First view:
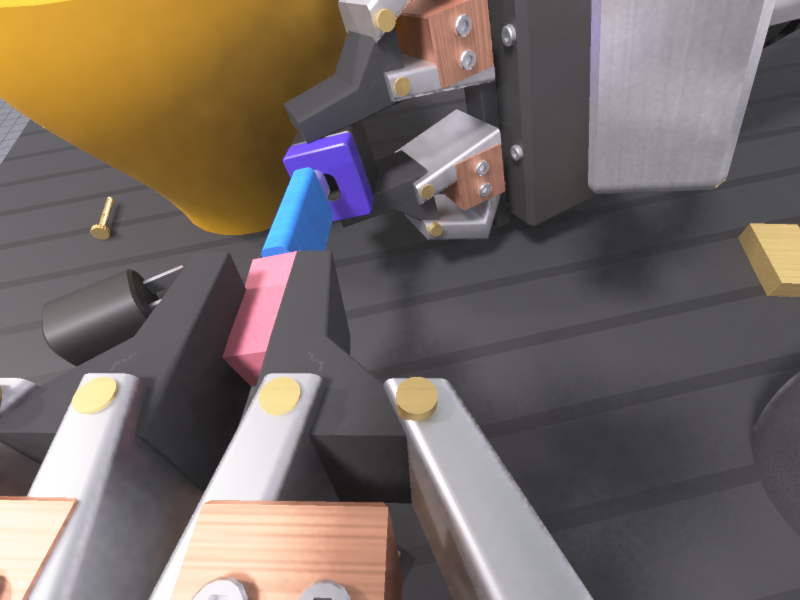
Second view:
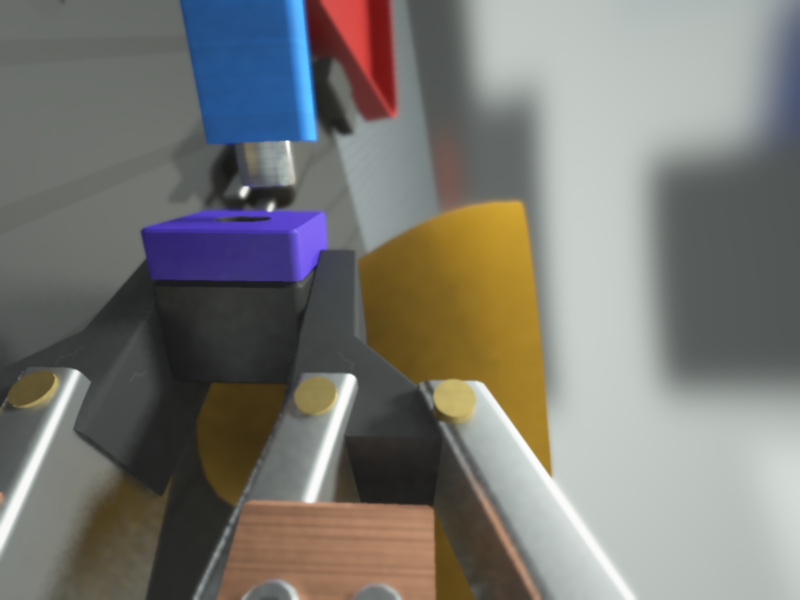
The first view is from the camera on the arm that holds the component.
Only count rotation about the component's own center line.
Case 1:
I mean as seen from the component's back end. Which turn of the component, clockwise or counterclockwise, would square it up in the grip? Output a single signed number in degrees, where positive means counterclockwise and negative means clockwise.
-12
